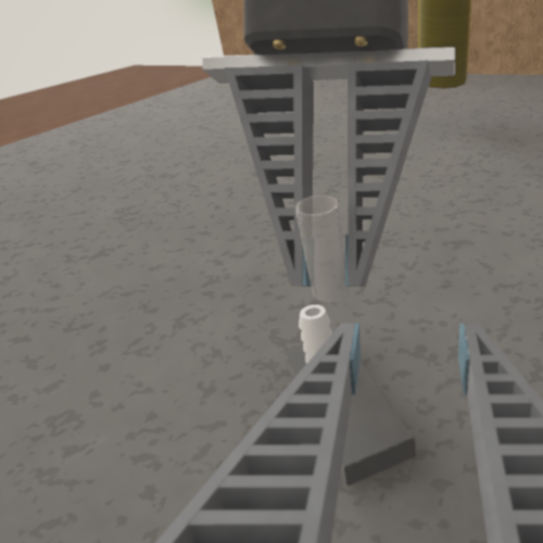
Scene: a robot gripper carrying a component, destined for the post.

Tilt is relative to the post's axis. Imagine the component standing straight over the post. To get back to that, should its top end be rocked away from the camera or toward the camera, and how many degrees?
Away from the camera, 5 degrees.
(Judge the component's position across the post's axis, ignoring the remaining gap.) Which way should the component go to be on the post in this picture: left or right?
left
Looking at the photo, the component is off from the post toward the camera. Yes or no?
Yes
